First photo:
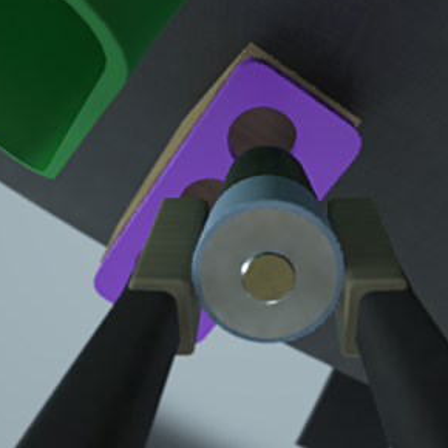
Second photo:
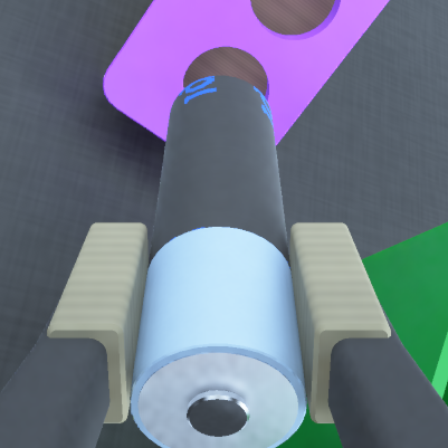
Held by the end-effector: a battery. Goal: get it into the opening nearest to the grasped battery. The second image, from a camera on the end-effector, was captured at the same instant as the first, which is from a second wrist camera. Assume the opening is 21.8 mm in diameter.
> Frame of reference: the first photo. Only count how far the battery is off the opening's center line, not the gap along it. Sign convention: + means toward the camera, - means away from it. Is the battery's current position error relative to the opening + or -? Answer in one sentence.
The error is -.

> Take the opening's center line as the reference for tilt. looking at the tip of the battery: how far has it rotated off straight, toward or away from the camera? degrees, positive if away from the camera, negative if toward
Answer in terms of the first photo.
+13°

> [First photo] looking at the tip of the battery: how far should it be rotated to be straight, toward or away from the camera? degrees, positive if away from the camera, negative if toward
-13°

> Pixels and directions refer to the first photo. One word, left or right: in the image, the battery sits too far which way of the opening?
right

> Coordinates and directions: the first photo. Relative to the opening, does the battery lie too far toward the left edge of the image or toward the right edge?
It lies too far toward the right edge.
